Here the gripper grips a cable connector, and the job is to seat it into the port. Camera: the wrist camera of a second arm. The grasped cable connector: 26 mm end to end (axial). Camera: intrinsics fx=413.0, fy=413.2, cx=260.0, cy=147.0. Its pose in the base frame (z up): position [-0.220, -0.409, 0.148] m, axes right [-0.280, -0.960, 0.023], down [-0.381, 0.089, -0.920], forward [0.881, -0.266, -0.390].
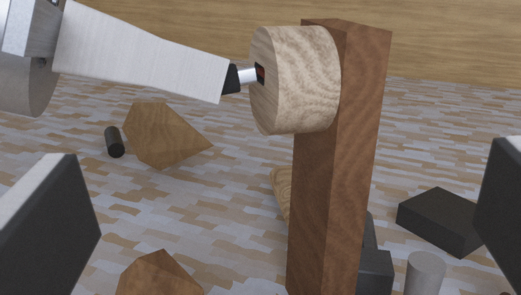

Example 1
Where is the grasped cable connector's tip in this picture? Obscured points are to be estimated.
(254, 73)
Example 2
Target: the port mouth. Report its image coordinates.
(259, 73)
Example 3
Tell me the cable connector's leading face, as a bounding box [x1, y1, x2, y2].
[251, 64, 258, 83]
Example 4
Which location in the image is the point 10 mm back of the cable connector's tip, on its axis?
(233, 77)
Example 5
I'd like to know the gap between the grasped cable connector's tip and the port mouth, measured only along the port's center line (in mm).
2 mm
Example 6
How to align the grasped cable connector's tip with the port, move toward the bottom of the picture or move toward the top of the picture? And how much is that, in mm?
0 mm
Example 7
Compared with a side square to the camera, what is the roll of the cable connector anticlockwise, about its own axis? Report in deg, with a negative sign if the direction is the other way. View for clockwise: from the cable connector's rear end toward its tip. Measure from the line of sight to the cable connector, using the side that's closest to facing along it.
-4
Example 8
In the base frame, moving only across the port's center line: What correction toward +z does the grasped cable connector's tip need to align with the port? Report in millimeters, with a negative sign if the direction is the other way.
0
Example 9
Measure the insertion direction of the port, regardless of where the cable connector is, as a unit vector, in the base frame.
[0.00, -1.00, 0.00]
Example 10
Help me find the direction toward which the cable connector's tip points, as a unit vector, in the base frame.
[-0.13, -0.98, 0.17]
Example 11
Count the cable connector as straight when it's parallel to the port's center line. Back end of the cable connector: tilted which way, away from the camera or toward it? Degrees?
Away from the camera, 9°
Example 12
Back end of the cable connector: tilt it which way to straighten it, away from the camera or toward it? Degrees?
Toward the camera, 9°
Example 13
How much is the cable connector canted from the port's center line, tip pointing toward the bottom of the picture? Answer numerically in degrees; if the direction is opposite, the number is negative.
-8
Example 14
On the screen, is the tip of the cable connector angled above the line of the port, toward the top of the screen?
Yes
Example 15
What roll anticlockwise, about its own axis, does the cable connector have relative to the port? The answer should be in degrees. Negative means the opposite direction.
+11
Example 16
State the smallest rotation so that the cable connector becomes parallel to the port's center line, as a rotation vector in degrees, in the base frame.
[10, 0, 7]
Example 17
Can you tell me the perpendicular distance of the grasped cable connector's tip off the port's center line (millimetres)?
2 mm
